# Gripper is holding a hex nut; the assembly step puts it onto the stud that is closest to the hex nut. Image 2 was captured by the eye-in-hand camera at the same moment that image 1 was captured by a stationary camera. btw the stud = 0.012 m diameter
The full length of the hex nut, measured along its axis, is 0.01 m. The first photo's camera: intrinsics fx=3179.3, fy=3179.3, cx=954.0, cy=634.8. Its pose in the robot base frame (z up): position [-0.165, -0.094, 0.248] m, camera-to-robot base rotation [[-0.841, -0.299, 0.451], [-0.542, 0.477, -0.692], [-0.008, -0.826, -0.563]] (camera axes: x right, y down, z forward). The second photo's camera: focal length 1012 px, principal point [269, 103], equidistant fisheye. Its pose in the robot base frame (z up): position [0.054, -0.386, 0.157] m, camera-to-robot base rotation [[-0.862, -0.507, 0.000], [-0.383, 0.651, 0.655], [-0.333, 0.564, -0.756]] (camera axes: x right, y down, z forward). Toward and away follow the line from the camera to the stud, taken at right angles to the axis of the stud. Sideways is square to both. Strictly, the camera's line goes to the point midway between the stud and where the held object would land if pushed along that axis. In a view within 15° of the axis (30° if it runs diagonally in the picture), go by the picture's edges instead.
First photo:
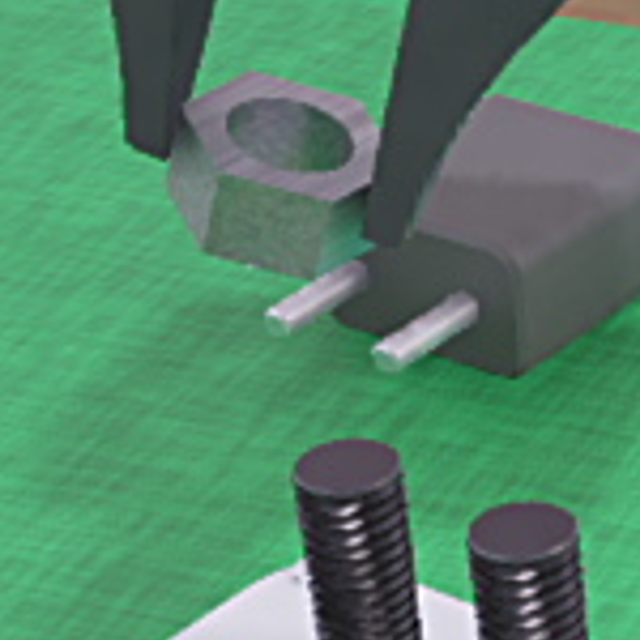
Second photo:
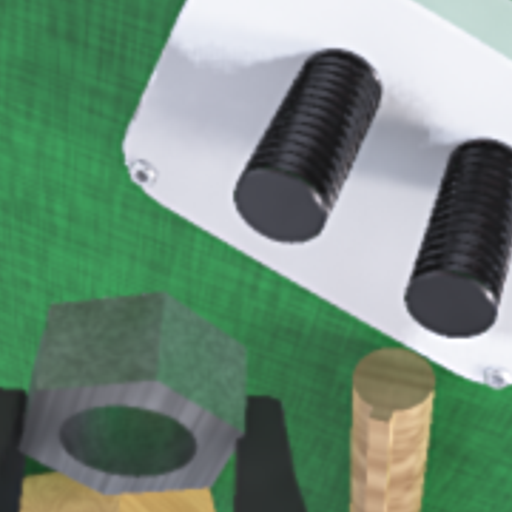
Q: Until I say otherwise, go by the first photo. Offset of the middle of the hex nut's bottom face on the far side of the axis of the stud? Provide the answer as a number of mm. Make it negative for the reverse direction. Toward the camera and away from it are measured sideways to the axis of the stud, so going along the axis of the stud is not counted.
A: 4
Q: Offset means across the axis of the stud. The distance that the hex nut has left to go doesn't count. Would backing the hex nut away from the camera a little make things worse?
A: Yes
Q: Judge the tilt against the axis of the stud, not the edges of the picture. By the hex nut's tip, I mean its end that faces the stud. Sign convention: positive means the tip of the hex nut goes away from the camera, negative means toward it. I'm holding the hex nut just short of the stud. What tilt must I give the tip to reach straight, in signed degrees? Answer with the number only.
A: -10
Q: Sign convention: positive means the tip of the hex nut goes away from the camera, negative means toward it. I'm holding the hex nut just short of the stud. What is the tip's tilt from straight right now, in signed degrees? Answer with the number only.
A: 10
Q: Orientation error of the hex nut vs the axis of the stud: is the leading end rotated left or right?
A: left
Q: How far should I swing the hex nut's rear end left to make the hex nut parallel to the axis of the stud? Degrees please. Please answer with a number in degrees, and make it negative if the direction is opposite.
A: 17
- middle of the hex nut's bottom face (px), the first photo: [271, 217]
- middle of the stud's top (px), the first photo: [346, 464]
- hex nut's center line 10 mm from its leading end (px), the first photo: [290, 136]
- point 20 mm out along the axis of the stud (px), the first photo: [323, 296]
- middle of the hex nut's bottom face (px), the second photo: [136, 356]
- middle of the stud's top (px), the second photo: [278, 209]
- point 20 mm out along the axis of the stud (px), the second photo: [215, 331]
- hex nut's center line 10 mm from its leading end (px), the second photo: [128, 441]
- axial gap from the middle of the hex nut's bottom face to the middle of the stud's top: 28 mm
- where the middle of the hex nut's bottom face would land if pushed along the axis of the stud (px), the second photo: [235, 184]
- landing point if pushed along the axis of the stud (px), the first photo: [305, 449]
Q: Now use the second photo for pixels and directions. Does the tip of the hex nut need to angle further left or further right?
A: Further right
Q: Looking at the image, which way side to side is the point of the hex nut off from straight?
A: Left
